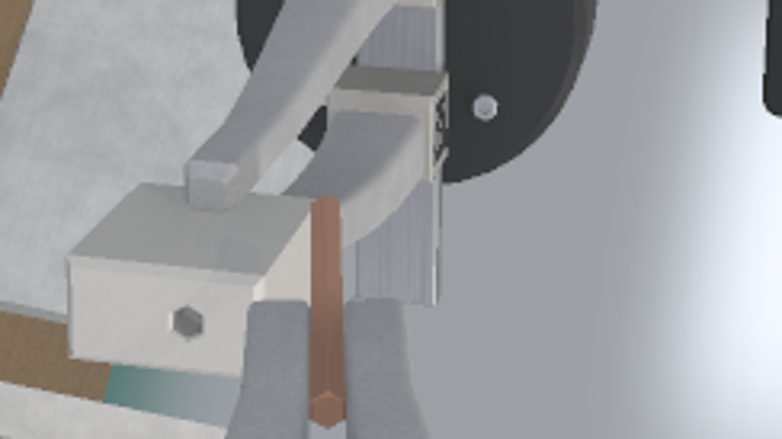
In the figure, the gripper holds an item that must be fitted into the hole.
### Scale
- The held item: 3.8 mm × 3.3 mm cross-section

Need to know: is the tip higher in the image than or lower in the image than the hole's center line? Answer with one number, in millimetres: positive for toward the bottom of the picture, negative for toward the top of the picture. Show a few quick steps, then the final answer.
Tip at (325, 208), hole at (186, 323)
Gap along the axis ≈ 0.5 mm
Pushed straight in, it lands at (326, 207)
Its miss has a component of 129.6 px toward the top of the picture
Scale that way ≈ 7.95 px/mm
Offset = 129.6 / 7.95 = 16.3 mm
Final answer: -16.3

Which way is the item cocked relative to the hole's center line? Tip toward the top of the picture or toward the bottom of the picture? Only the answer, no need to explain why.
Up

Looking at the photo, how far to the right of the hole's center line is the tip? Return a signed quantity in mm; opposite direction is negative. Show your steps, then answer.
Tip at (325, 208), hole at (186, 323)
Gap along the axis ≈ 0.5 mm
Pushed straight in, it lands at (326, 207)
Its miss has a component of 143.2 px to the right
Scale that way ≈ 8.15 px/mm
Offset = 143.2 / 8.15 = 17.6 mm
Final answer: 17.6

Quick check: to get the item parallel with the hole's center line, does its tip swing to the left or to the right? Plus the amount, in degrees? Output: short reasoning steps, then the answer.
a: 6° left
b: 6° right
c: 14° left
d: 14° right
Tip at (325, 208)
30 mm back along its center line: (326, 332)
If it were straight, that would be at (250, 316)
The difference has a component of 73.5 px to the right
At about 9.76 px/mm, that's 73.5 / 9.76 = 7.5 mm
Its back end leans asin(7.5 / 30) = 14° that way, so its tip points to the left
Final answer: d
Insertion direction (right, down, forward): [0.23, -0.19, 0.96]
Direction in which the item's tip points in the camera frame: [-0.03, -0.24, 0.97]
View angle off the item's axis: 24°
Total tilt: 15°
